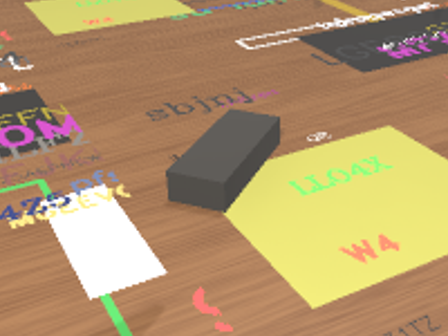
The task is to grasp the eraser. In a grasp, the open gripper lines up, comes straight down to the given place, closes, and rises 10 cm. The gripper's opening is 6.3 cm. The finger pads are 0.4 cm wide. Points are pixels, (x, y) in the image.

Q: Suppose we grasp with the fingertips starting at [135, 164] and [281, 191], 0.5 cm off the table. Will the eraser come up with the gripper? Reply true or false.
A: true
